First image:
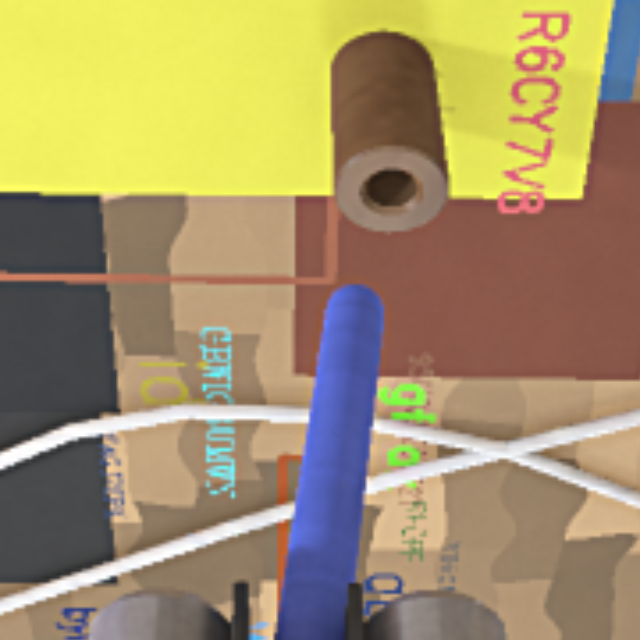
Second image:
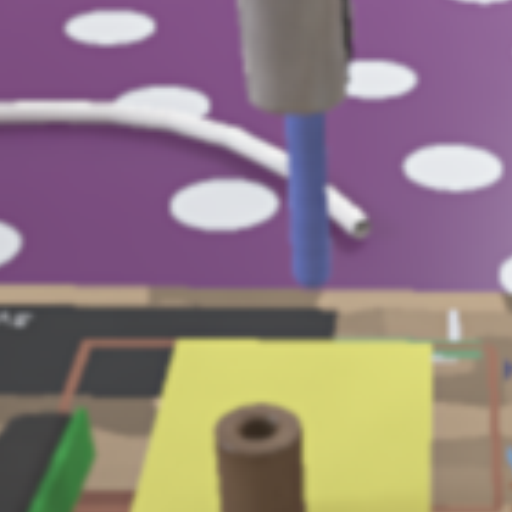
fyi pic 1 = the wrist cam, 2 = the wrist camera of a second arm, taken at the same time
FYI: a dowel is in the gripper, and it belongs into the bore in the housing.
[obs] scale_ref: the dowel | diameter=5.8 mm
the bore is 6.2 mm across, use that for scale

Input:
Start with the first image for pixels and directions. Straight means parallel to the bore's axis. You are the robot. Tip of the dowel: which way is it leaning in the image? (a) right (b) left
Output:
a

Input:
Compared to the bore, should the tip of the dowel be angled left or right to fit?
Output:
Left.

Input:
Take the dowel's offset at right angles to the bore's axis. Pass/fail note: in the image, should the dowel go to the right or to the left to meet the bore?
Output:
To the right

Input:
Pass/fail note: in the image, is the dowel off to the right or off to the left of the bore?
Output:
Off to the left

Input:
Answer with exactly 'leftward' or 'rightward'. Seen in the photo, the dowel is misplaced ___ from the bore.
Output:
leftward

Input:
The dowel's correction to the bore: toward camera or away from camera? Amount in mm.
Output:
Away from camera, 9.6 mm.

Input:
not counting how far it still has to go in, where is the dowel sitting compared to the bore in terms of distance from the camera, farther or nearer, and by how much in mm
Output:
nearer, 9.6 mm

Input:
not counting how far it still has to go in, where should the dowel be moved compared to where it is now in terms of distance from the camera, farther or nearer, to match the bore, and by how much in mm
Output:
farther, 9.6 mm
